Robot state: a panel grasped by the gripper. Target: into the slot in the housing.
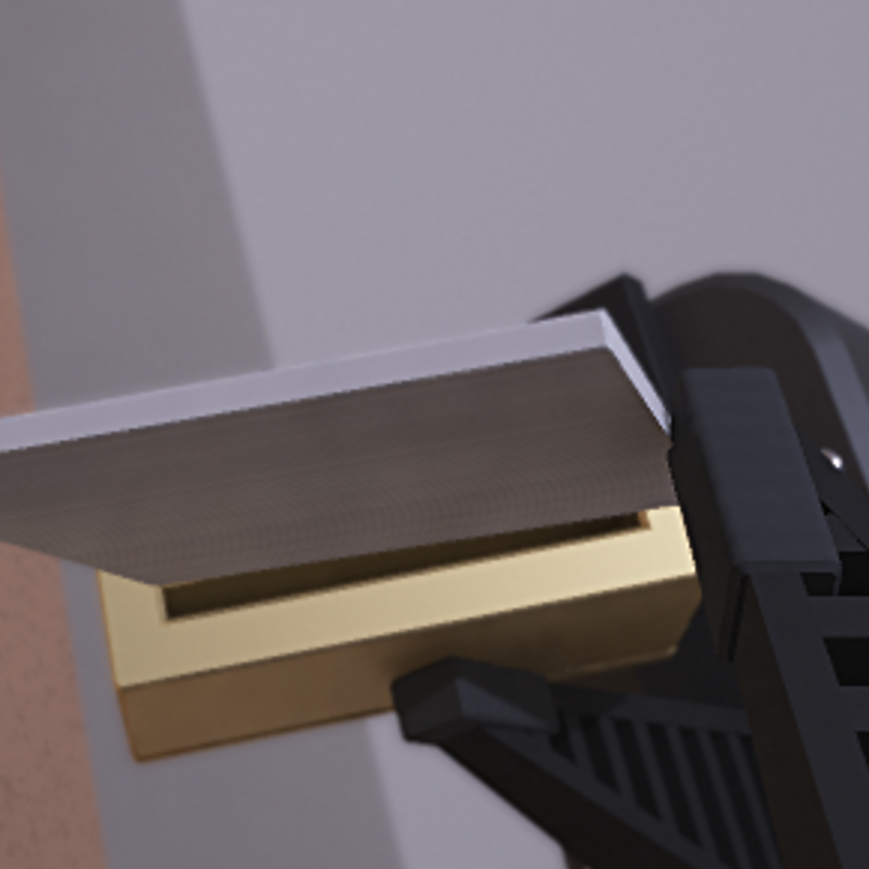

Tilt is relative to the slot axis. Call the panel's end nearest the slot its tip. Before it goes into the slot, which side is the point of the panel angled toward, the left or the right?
It's angled toward the right.
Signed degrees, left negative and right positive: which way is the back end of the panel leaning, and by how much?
-14°
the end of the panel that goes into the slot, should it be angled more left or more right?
left
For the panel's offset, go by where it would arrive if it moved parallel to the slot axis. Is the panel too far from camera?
No
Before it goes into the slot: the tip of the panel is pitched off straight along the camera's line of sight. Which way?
Away from the lens
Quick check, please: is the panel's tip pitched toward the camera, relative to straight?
No
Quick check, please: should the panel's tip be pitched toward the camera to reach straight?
Yes
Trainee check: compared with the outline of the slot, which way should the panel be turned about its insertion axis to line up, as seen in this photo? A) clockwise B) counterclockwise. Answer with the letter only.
B
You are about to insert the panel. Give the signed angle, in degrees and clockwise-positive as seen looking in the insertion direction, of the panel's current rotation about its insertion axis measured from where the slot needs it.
+7°
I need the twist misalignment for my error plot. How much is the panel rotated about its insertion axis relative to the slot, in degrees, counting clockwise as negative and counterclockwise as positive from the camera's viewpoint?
-7°
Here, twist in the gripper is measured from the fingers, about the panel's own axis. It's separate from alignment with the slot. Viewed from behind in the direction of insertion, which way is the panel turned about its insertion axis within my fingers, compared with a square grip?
Anticlockwise
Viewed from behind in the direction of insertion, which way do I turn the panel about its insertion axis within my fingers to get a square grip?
Clockwise
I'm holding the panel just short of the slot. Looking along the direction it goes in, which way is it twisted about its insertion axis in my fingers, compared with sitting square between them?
Counterclockwise
